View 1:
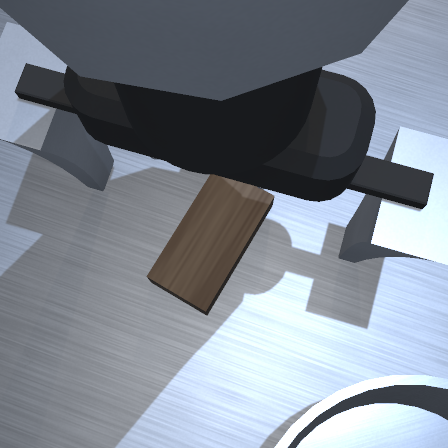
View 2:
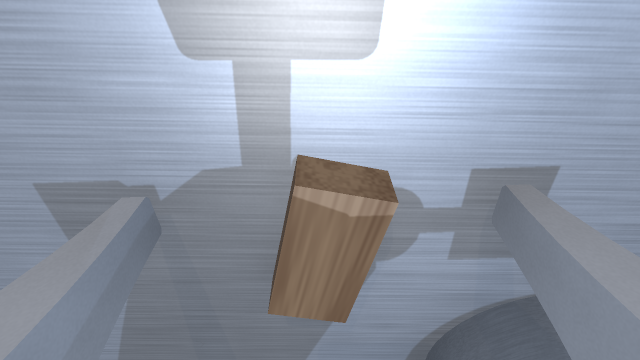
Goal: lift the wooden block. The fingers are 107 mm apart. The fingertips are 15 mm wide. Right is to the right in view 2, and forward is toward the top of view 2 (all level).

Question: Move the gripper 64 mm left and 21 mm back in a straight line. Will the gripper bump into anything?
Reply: Yes.
